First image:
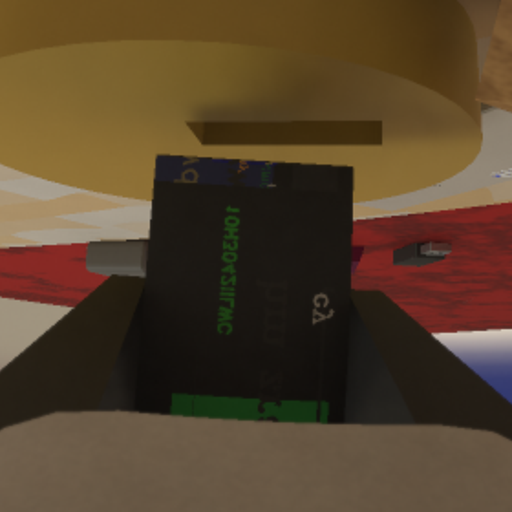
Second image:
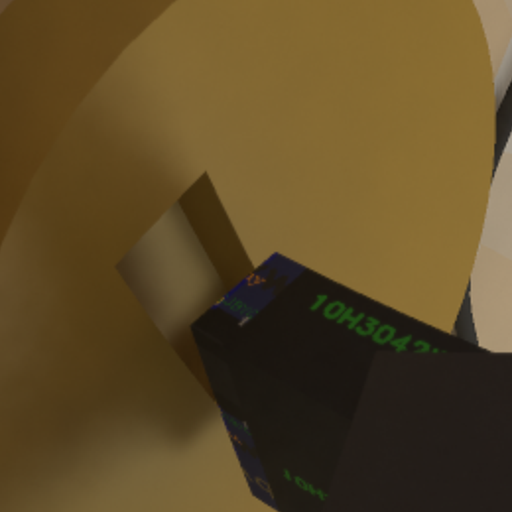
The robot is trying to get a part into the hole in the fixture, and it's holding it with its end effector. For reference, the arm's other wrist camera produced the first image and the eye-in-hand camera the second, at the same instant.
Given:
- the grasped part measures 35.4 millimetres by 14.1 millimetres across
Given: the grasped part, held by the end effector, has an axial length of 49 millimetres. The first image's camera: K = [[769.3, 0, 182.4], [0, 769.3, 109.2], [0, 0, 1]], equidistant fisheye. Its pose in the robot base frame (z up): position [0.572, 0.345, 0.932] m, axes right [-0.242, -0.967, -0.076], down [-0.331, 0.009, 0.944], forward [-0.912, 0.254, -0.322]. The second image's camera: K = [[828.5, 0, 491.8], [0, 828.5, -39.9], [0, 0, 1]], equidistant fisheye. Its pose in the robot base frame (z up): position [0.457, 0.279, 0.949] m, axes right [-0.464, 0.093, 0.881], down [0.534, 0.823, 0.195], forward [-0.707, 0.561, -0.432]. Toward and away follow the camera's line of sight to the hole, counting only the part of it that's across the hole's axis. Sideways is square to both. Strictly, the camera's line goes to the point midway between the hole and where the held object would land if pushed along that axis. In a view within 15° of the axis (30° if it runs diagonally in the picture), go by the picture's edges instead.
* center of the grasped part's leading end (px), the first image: (253, 170)
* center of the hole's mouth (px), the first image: (286, 134)
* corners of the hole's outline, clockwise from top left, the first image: (184, 121), (382, 120), (382, 145), (202, 145)
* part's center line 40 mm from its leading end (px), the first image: (239, 387)
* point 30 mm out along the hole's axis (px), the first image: (279, 289)
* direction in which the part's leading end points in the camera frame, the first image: [0.08, -0.94, 0.33]
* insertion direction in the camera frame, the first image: [0.08, -0.94, 0.32]
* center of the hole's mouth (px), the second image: (215, 308)
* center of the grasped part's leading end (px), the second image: (259, 384)
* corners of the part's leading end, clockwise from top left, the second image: (187, 324), (273, 250), (313, 427), (250, 494)
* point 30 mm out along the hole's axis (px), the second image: (420, 416)
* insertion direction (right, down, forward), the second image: [-0.88, -0.19, 0.43]
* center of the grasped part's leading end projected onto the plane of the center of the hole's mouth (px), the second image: (210, 354)
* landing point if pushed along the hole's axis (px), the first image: (255, 127)
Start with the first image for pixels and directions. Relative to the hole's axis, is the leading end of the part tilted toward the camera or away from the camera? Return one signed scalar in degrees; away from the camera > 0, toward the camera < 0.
1
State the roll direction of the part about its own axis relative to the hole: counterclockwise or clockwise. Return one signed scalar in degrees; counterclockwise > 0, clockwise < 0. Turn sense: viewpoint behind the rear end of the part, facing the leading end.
-12
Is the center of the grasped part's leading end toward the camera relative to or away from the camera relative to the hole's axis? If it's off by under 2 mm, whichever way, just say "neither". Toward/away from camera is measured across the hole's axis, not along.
toward
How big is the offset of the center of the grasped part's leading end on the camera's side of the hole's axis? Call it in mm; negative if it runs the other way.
3
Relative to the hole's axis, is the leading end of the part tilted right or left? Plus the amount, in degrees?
0°
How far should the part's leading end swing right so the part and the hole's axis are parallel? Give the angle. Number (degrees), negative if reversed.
0
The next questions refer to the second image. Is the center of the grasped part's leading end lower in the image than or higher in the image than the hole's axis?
lower
